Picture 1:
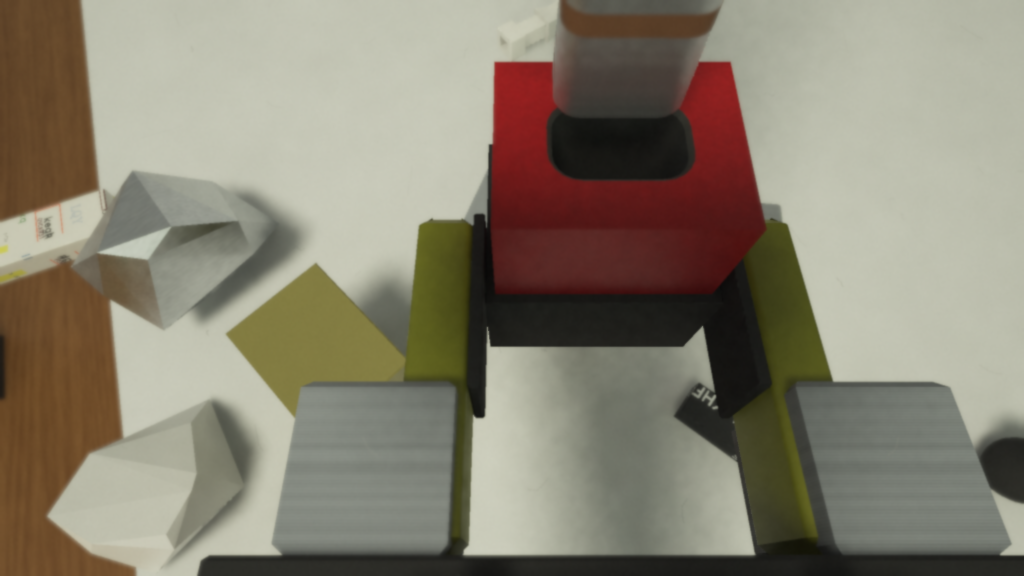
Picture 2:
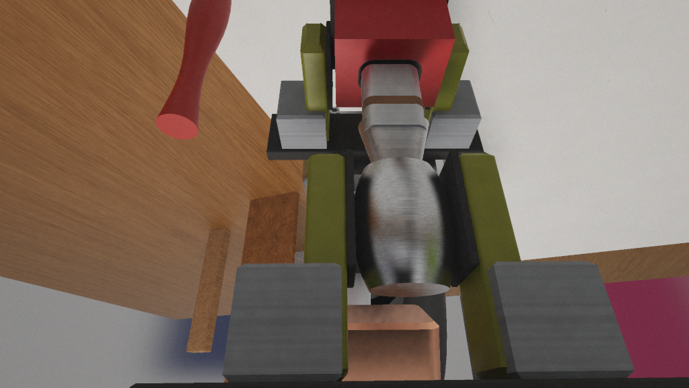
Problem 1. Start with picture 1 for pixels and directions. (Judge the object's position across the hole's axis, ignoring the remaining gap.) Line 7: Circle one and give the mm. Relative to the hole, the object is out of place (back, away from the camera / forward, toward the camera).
Back, away from the camera, 4 mm
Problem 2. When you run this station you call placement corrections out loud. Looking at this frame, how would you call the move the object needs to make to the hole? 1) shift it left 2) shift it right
2
